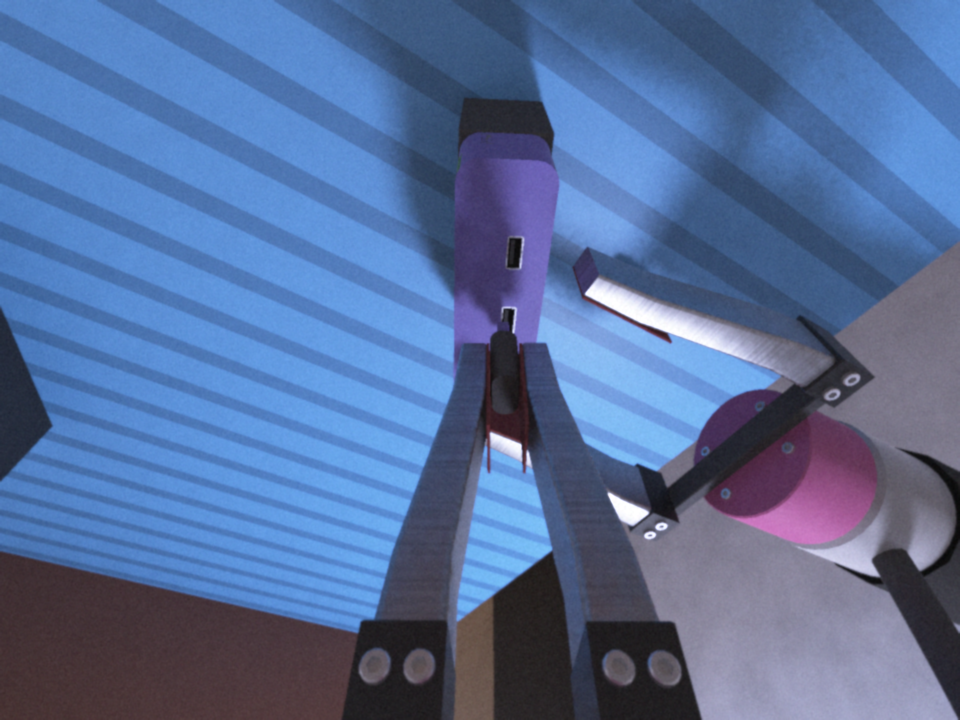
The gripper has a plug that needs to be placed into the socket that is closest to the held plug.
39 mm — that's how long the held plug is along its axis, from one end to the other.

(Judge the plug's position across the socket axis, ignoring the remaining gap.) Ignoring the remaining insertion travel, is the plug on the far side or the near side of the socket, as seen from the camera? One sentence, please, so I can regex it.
It is on the far side.
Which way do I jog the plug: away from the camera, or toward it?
toward
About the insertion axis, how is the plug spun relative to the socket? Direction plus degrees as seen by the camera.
CCW 4°
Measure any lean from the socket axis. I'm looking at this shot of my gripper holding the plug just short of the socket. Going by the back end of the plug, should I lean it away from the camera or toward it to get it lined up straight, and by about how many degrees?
Away from the camera, 5°
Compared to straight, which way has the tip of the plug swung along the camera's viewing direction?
Away from the camera
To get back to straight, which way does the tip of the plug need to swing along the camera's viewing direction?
Toward the camera
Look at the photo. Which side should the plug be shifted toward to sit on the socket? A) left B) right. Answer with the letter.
B
